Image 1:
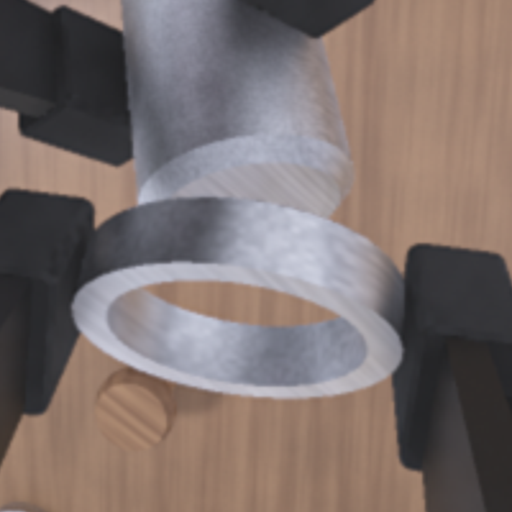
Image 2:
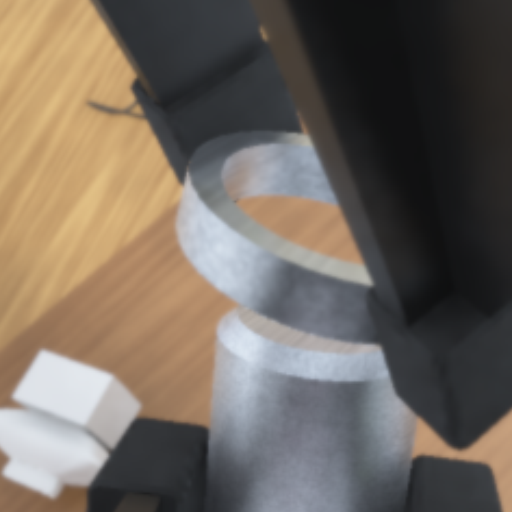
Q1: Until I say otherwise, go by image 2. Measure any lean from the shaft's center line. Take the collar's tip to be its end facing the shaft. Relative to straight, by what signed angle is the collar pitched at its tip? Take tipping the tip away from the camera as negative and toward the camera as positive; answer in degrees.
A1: -11.9°

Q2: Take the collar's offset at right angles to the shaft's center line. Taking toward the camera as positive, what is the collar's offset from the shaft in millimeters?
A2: 3.3 mm

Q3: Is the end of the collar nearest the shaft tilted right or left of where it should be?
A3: left

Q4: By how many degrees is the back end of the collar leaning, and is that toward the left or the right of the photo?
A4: 10.5°, toward the right.

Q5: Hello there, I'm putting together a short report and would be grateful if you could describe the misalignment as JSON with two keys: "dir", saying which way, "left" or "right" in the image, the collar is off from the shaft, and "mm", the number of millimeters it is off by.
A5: {"dir": "left", "mm": 0.7}

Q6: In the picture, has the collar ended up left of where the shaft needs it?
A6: Yes
